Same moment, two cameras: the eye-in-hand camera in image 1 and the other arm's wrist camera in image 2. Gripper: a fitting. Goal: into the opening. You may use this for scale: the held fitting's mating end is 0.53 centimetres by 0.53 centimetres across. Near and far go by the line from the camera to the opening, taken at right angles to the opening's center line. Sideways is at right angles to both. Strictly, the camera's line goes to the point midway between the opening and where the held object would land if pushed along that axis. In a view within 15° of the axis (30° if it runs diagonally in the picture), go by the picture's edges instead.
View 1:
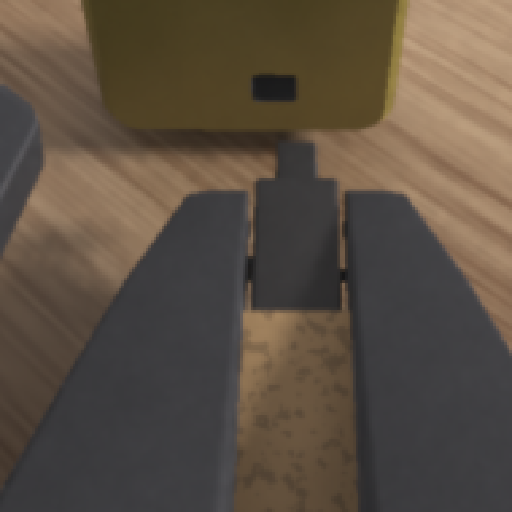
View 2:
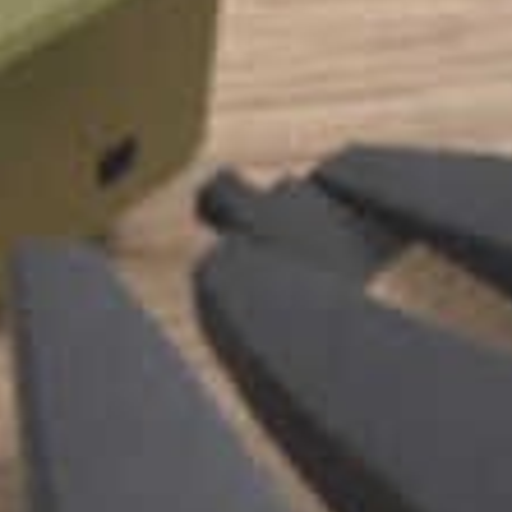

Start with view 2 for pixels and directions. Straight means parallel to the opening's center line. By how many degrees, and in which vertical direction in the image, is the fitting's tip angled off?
2° down
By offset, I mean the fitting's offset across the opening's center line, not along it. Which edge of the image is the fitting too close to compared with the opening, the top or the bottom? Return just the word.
top
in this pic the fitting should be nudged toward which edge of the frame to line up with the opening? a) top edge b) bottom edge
b
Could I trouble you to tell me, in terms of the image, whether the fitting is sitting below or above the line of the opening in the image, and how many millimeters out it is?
Above, 3.6 mm
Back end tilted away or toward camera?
toward
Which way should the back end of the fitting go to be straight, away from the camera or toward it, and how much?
Away from the camera, 3 degrees.
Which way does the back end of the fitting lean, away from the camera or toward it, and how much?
Toward the camera, 3 degrees.
